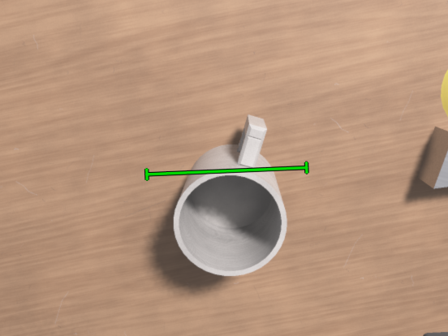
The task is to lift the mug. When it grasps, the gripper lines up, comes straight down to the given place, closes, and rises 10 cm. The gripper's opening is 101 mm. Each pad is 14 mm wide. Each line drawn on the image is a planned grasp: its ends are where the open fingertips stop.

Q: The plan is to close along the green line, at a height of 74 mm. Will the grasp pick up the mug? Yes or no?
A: No
